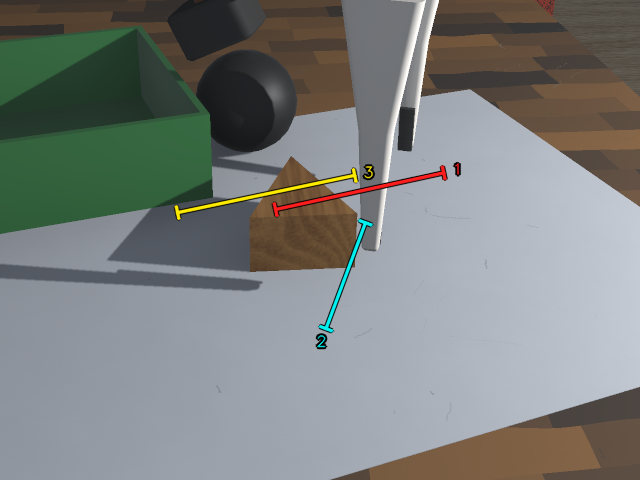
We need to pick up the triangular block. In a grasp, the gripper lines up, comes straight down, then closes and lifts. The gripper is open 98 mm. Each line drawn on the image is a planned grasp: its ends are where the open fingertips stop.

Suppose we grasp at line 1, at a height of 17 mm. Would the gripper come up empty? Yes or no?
Yes
